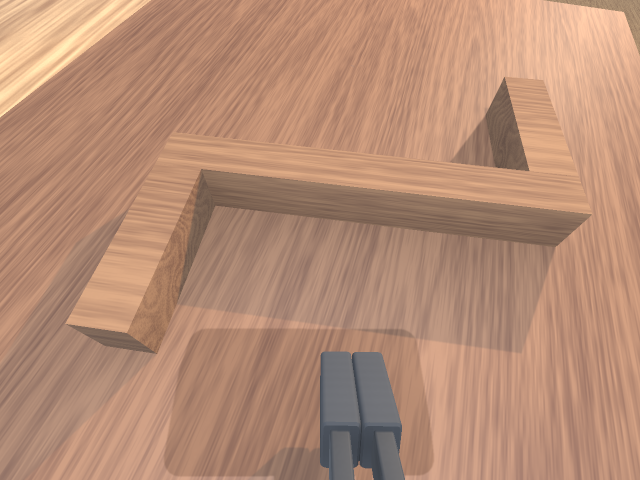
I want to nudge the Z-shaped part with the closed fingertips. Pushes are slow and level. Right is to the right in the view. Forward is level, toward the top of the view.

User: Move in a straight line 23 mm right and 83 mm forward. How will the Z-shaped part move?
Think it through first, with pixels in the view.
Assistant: The push goes from (350, 370) to (395, 161).
In the view, it goes mostly up.
The center of mass is at (363, 189).
The push's line passes right of the center of mass.
Pushing up, right of the center of mass, turns it counterclockwise.
Answer: It slides, and turns counterclockwise by about 10° (seen from above).

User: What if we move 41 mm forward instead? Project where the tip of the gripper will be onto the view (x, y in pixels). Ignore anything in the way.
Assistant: (344, 248)
